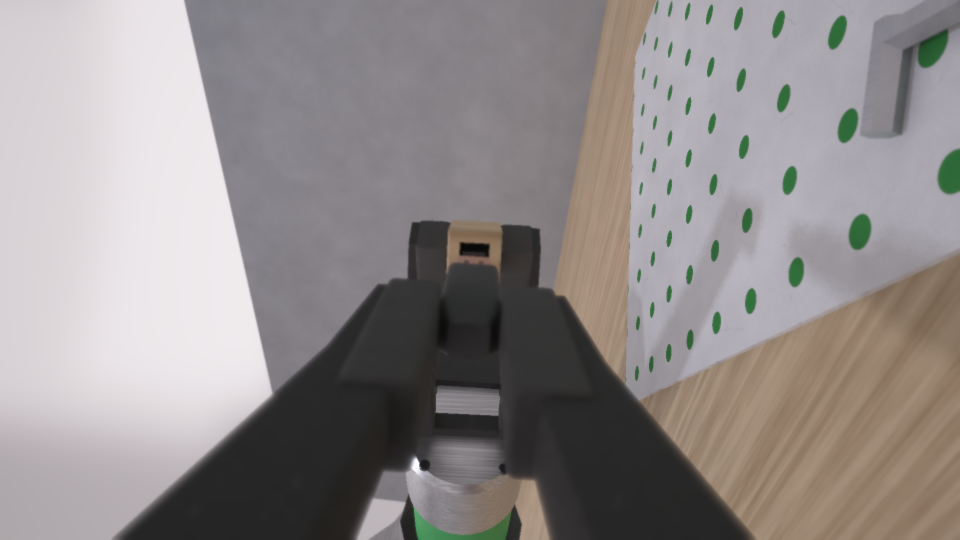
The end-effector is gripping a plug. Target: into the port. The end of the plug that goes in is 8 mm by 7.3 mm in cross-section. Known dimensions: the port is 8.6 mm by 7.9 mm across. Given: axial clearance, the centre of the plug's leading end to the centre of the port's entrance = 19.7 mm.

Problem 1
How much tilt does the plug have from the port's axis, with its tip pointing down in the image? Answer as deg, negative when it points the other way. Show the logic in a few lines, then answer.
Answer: Tip at x=473, y=270
30 mm back along its center line: x=470, y=309
If it were straight, that would be at x=470, y=300
The difference has a component of 9.2 px down in the image
At about 4.8 px/mm, that's 9.2 / 4.8 = 1.9 mm
Its tail end leans asin(1.9 / 30) = 4° that way, so its tip points up in the image
=> -4

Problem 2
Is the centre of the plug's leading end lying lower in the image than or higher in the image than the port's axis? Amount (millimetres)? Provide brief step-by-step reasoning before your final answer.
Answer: Tip at x=473, y=270, port at x=474, y=256
Gap along the axis ≈ 19.7 mm
Pushed straight in, it lands at x=474, y=256
Its miss has a component of 0.2 px up in the image
Scale that way ≈ 3.46 px/mm
Offset = 0.2 / 3.46 = 0.1 mm
=> 0.1 mm higher

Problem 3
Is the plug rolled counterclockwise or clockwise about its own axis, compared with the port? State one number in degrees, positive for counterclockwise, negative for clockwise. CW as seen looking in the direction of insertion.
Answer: -1
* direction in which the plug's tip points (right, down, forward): [0.00, -0.26, 0.97]
